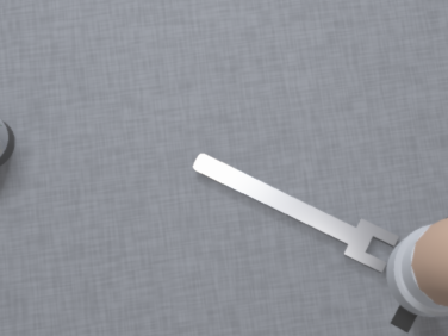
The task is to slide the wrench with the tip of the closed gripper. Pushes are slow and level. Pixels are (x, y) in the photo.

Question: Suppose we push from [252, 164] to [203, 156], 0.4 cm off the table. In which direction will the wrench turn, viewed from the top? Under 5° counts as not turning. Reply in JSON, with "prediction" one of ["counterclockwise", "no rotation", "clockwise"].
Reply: {"prediction": "no rotation"}
